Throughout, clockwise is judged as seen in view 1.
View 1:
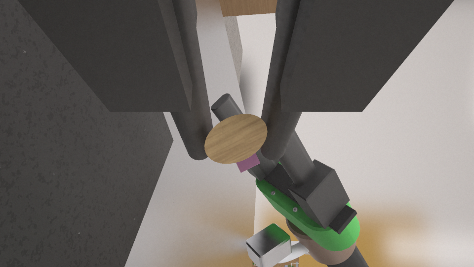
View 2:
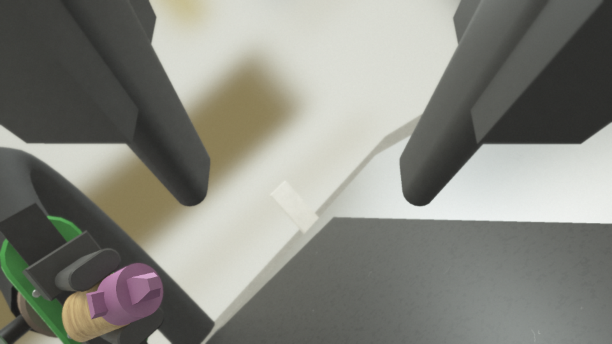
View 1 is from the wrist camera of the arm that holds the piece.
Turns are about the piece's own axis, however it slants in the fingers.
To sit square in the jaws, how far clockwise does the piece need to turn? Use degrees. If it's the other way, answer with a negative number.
26.3

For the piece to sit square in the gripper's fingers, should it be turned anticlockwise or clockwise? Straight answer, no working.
clockwise
